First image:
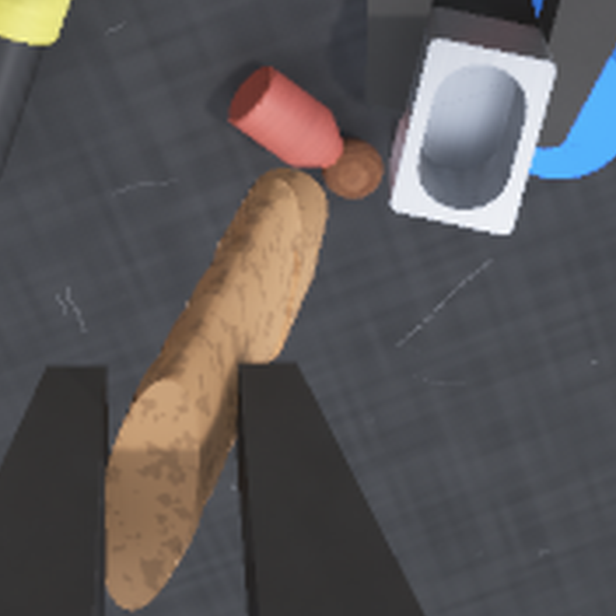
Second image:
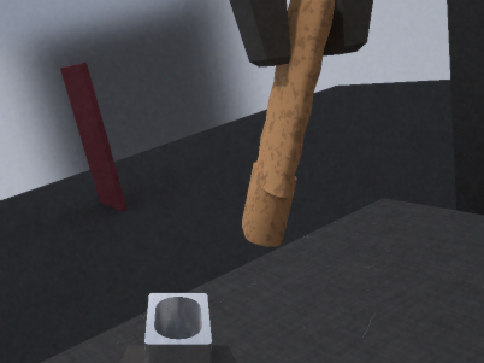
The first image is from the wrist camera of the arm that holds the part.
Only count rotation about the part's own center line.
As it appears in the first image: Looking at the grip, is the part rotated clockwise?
Yes
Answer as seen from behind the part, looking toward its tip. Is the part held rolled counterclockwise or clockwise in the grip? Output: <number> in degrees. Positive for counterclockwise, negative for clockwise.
-11
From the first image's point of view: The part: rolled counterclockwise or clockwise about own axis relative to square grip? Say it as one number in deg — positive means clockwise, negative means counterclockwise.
11
